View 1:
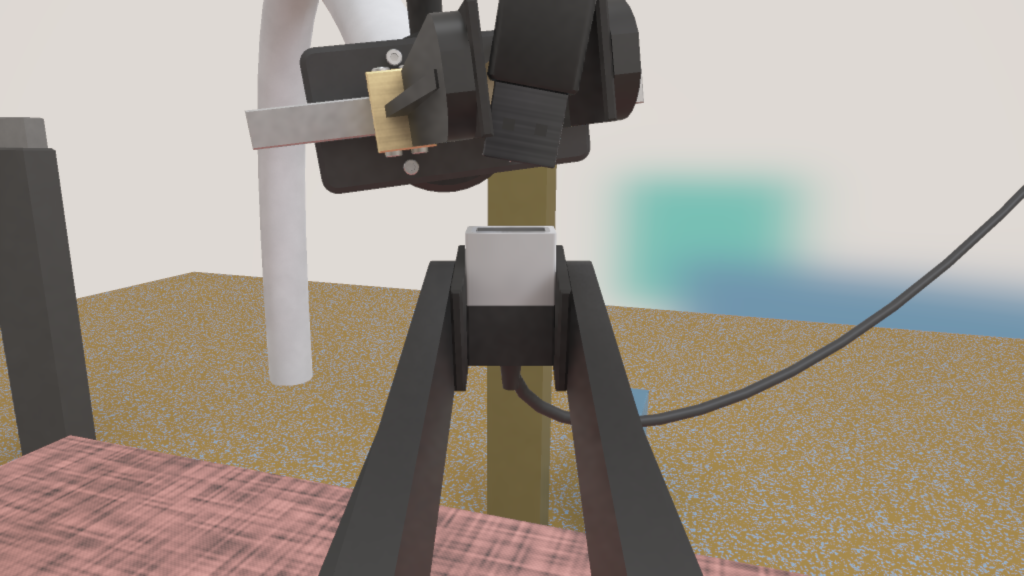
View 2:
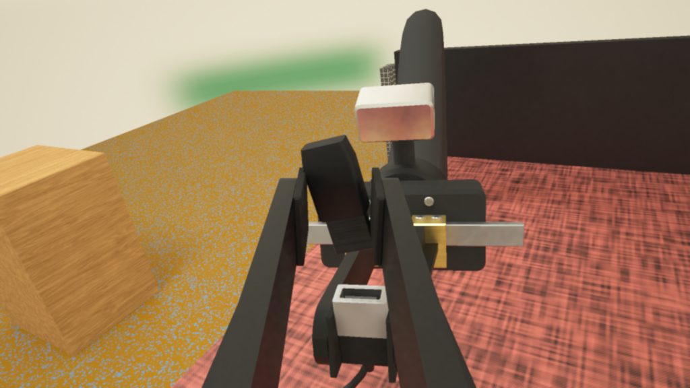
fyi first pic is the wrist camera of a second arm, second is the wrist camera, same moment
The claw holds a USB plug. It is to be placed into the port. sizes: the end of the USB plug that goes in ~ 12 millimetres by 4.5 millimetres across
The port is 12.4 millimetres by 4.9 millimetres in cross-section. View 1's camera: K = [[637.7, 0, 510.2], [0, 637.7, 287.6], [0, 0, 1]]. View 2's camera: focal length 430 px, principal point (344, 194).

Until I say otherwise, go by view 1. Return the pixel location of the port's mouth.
(510, 229)
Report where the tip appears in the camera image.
(518, 161)
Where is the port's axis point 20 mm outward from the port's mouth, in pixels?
(510, 114)
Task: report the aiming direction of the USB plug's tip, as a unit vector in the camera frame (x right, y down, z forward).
[-0.17, 0.95, 0.26]
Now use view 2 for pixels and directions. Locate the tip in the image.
(356, 248)
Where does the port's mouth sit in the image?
(360, 293)
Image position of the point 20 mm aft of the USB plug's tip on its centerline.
(337, 188)
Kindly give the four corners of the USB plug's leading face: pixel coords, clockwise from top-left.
(339, 247), (376, 241), (374, 248), (336, 254)
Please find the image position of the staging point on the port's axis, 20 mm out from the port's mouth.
(354, 236)
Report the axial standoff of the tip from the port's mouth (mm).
12.4 mm
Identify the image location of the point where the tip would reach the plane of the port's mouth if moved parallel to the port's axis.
(360, 281)
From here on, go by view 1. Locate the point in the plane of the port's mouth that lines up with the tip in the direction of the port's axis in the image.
(517, 235)
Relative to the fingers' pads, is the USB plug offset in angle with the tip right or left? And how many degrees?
Left, 16 degrees
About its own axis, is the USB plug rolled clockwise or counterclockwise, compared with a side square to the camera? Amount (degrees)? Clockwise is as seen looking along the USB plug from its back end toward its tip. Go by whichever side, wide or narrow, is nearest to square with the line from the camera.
Counterclockwise, 3 degrees
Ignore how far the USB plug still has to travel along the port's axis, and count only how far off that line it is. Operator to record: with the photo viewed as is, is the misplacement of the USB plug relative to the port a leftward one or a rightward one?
Rightward
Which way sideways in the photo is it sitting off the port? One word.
right
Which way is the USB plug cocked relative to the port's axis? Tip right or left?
Left
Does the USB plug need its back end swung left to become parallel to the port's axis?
Yes
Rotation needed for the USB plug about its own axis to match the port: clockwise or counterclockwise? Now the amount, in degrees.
Clockwise, 1 degree
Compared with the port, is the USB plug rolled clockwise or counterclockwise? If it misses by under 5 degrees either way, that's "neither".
neither
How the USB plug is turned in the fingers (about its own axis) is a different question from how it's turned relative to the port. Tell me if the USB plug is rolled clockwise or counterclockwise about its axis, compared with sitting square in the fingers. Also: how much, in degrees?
Clockwise, 11 degrees
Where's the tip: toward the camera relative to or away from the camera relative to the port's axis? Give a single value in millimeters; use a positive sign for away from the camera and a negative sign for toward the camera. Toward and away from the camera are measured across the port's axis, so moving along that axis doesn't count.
-6.0
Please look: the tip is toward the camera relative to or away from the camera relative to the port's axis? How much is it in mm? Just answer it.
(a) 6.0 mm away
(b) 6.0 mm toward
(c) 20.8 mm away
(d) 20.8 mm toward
b
